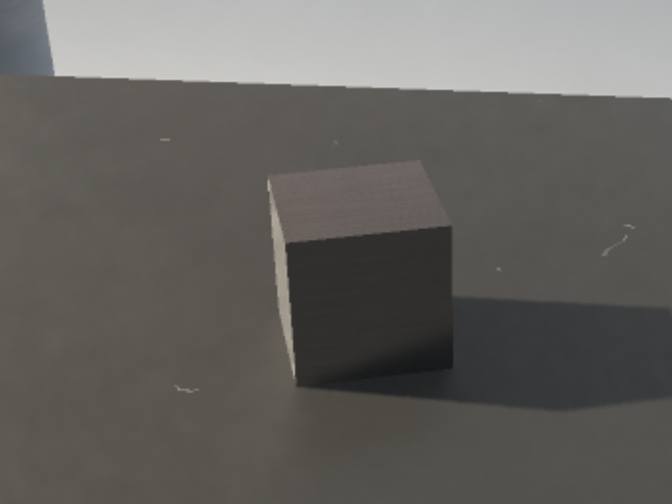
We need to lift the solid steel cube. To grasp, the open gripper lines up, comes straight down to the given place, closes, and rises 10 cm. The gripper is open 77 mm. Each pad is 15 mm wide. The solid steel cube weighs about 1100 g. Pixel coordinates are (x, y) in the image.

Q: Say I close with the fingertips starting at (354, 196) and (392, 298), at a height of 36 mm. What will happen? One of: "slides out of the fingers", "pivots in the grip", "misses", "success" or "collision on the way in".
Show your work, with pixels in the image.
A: Way in: clear.
The fingers overlap it by 17 mm from their tips.
Width at the pads: 52 mm
Once gripped, the pads press on it head-on.
Weight: about 1100 g
Center of mass: (359, 271), 5 mm horizontally from the middle of where it's gripped
The pads can hold that.
Answer: success
